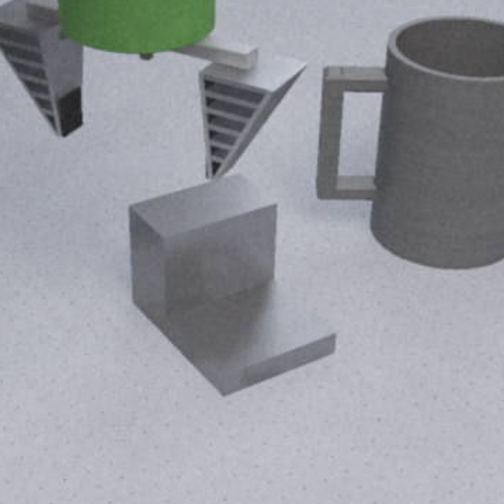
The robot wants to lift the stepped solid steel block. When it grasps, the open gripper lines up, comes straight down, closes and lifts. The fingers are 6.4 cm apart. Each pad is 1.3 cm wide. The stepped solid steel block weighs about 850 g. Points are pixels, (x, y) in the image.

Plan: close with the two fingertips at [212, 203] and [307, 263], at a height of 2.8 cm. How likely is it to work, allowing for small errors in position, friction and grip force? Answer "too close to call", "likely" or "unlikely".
too close to call
